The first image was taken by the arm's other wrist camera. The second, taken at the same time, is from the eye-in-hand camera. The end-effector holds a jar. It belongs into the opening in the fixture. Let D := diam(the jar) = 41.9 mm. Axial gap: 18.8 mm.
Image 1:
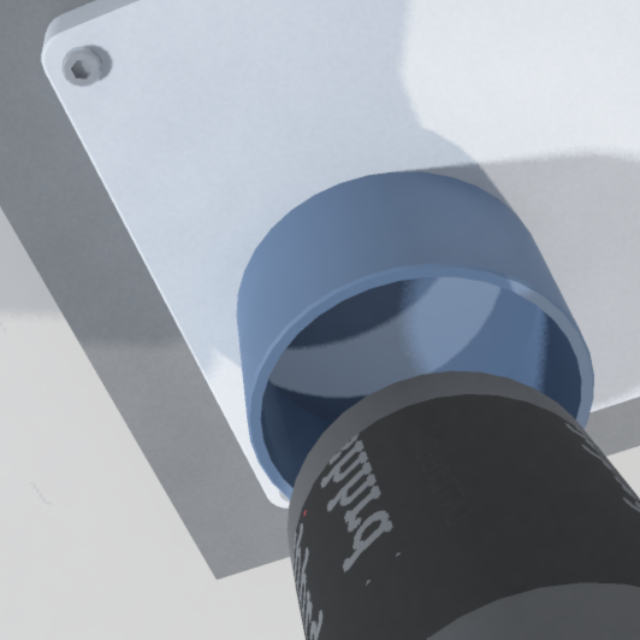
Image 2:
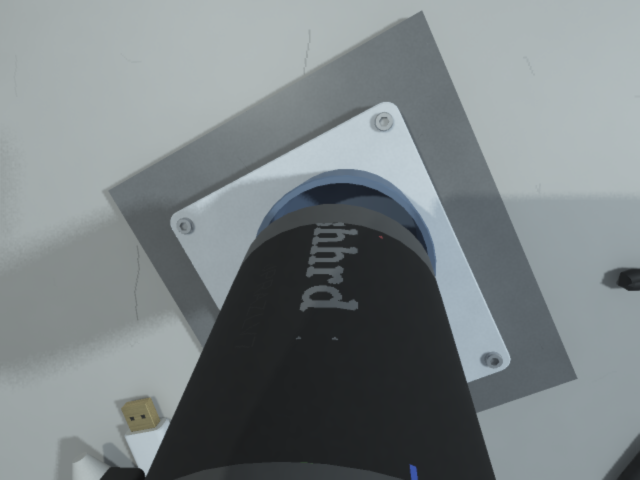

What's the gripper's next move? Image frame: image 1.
Swing the jar's rear end 5° left and 16° away from the camera, pivoting on its leading end. Shift the jar 1.9 mm toward the camera. Then slide it straight in.
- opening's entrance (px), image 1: [420, 410]
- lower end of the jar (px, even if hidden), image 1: [445, 516]
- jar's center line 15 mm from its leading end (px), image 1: [474, 577]
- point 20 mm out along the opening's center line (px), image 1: [450, 511]
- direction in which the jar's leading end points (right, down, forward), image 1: [-0.02, -0.24, 0.97]
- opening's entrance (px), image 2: [341, 268]
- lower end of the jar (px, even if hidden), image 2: [336, 285]
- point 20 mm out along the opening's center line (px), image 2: [336, 296]
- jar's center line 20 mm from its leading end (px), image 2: [331, 354]
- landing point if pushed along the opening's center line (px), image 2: [341, 261]
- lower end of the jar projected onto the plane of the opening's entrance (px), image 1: [418, 421]
